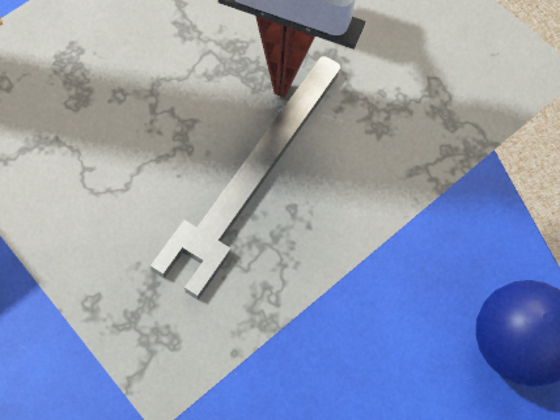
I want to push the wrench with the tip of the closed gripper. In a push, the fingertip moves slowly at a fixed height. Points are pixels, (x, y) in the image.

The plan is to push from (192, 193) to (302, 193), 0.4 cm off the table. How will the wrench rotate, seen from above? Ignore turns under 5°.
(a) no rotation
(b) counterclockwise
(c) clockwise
b
